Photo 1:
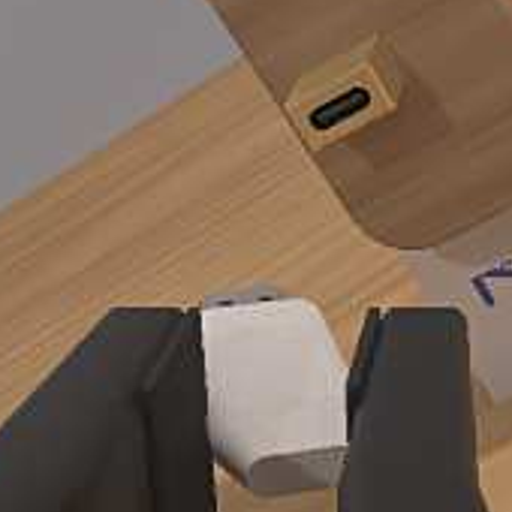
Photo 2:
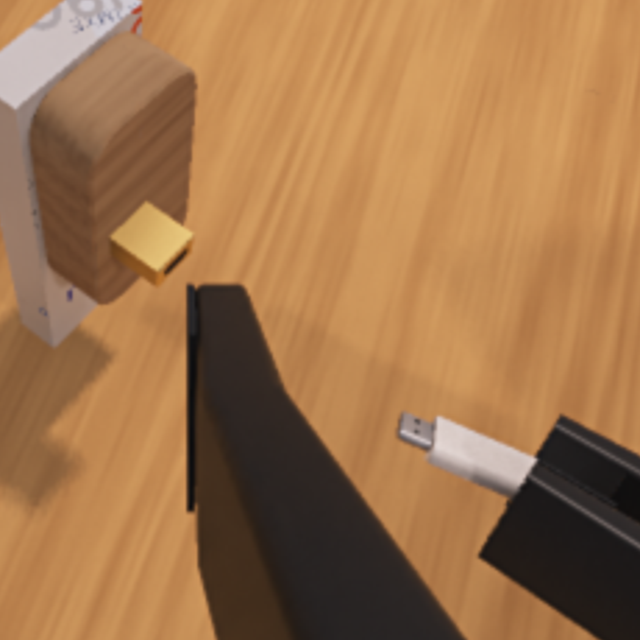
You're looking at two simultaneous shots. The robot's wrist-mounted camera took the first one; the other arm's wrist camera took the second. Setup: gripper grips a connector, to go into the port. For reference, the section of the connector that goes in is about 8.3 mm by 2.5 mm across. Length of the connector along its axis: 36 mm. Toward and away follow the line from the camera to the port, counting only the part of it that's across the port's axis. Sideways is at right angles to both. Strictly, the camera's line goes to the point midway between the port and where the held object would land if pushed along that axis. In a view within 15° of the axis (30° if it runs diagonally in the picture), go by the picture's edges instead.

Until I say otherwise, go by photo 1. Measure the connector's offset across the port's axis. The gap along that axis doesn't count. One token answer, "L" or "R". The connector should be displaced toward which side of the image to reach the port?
R

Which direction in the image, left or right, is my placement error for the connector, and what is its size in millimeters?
Left, 2.2 mm

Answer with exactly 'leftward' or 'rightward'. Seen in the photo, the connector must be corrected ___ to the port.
rightward

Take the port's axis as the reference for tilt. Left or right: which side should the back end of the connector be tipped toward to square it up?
Left

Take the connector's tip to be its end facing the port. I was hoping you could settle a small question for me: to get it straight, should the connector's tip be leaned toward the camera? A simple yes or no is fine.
Yes

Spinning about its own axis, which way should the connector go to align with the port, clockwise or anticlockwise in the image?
It should go anticlockwise.
